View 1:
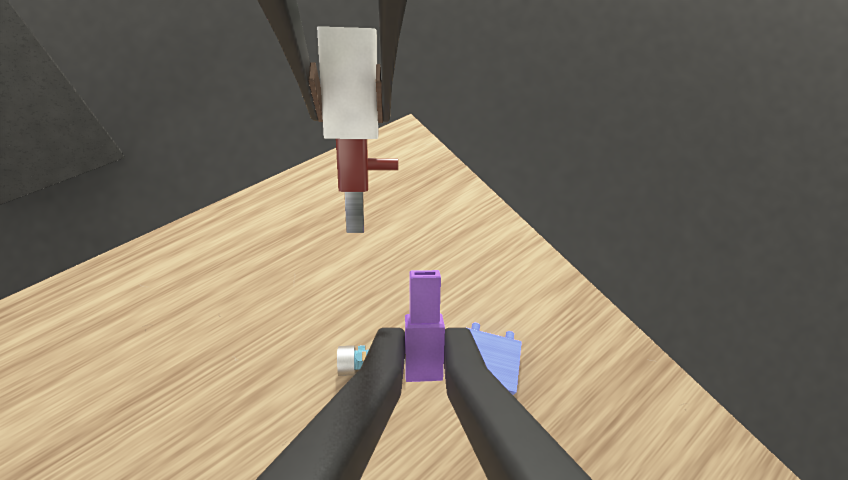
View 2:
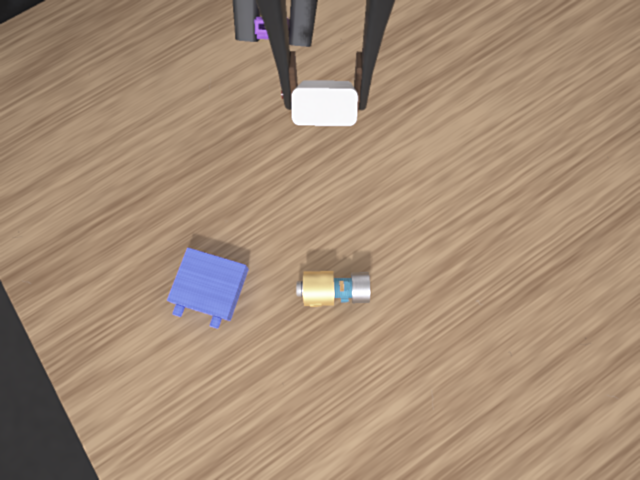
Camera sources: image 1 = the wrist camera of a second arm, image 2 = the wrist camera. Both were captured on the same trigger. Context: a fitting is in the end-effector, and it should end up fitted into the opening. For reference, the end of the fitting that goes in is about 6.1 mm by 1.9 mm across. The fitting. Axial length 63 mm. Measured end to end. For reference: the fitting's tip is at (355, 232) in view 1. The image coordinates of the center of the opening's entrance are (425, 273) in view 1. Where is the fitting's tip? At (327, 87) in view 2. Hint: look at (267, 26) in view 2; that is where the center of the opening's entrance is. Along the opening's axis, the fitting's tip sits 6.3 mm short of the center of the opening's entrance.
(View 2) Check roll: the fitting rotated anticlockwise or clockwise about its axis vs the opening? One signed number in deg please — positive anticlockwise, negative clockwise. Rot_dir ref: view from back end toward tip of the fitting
0
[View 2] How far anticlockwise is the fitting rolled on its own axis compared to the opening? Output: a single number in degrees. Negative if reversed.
0
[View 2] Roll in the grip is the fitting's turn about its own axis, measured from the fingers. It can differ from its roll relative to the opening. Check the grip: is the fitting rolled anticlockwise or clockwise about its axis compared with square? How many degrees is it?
0 deg
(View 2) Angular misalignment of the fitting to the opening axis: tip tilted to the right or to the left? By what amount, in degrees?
Right, 1 deg
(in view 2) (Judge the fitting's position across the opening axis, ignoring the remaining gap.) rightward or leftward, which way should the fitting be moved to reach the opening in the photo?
leftward
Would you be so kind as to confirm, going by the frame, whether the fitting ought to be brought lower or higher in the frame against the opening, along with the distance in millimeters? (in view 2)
Higher, 21.4 mm
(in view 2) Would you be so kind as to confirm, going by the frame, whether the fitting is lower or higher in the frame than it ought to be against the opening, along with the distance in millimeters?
Lower, 21.4 mm
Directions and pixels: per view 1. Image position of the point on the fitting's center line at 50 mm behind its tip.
(349, 75)
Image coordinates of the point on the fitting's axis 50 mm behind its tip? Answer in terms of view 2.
(325, 102)
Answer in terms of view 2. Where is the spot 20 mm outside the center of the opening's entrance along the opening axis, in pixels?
(260, 24)
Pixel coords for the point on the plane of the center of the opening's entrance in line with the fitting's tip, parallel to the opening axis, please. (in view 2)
(327, 86)
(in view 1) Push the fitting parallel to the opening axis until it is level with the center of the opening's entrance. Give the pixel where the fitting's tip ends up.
(356, 249)
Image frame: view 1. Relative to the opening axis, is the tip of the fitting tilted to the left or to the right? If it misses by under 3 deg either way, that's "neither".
neither
